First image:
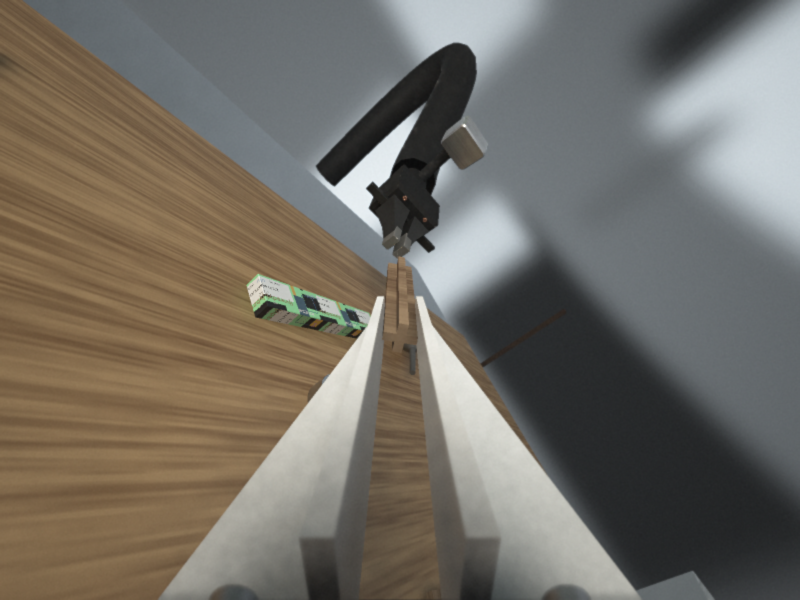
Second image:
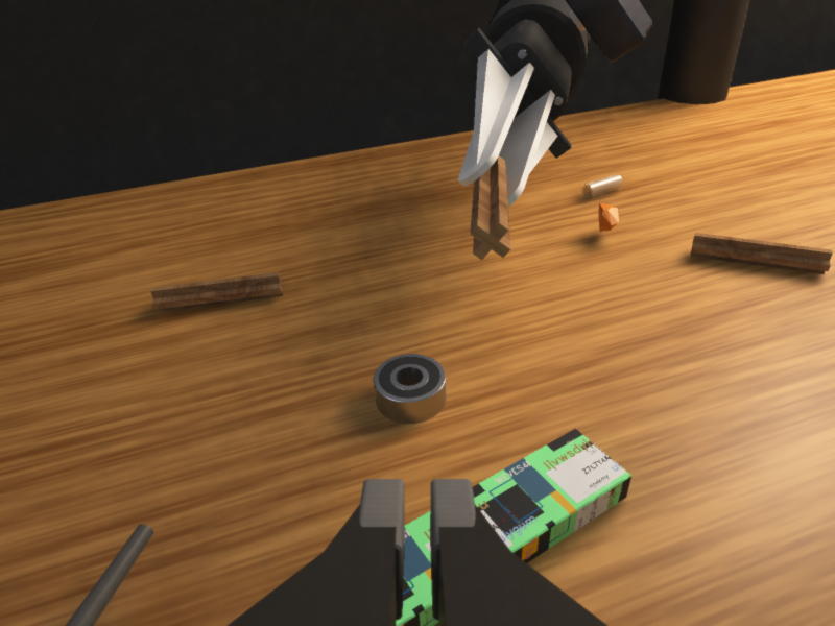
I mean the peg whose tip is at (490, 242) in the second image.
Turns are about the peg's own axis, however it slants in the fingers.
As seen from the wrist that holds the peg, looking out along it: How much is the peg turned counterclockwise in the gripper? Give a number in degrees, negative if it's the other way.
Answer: -12

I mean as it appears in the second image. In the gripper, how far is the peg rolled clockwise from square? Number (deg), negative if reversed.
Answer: -12

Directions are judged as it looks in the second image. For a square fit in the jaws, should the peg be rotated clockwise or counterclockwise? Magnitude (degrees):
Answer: 12 deg clockwise

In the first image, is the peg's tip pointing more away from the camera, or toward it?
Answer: Away

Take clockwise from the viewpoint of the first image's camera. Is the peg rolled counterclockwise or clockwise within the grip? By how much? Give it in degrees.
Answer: 12 deg clockwise
